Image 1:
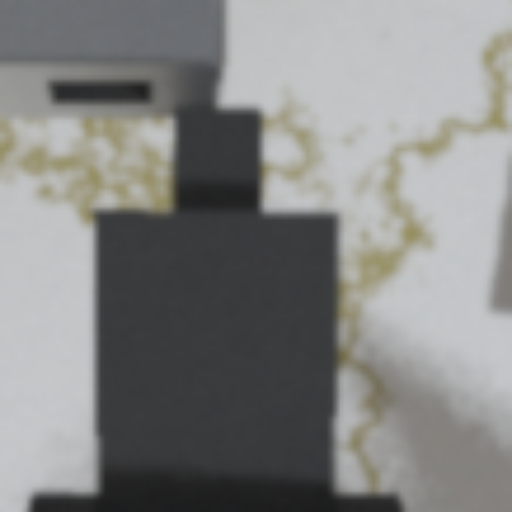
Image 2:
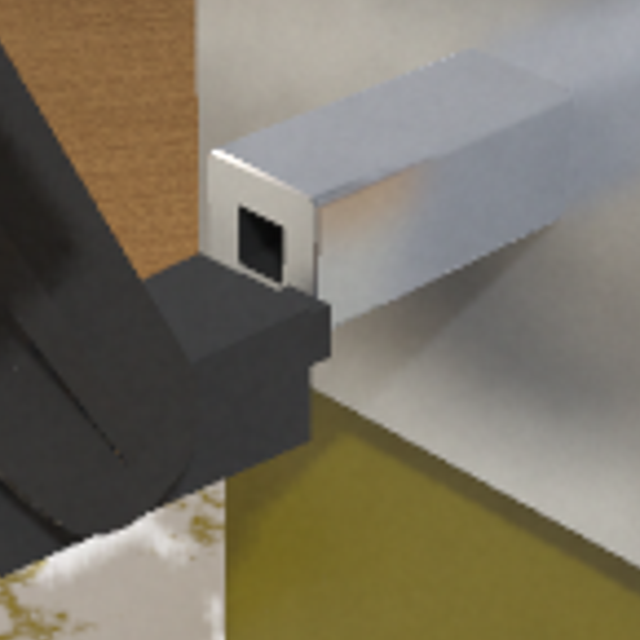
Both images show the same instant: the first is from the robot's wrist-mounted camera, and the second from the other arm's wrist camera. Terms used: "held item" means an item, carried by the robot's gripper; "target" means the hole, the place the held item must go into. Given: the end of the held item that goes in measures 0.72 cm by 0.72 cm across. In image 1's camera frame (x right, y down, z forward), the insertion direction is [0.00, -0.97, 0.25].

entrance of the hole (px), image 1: (101, 93)
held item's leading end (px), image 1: (217, 116)

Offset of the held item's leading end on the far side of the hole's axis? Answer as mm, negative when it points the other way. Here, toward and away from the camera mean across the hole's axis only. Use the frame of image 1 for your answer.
6.4

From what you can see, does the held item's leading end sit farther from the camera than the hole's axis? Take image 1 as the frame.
yes
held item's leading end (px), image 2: (311, 320)

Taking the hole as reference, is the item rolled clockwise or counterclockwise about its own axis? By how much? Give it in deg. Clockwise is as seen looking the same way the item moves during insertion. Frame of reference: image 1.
counterclockwise, 2°
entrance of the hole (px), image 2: (260, 245)
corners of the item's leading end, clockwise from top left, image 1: (173, 106), (261, 106), (259, 126), (175, 125)
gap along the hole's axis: 0.4 mm
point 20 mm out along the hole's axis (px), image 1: (96, 349)
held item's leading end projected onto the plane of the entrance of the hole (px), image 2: (313, 319)
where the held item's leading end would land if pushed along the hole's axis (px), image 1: (217, 112)
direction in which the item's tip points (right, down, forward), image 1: [0.01, -0.97, 0.26]
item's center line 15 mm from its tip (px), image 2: (220, 362)
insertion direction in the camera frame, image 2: [0.67, -0.39, 0.63]
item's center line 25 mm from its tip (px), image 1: (215, 425)
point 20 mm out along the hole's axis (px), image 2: (136, 299)

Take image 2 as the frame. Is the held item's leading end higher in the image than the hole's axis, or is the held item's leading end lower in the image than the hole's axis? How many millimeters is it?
lower, 10.9 mm

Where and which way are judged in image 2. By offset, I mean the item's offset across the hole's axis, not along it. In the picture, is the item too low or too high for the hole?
It's too low in the picture.
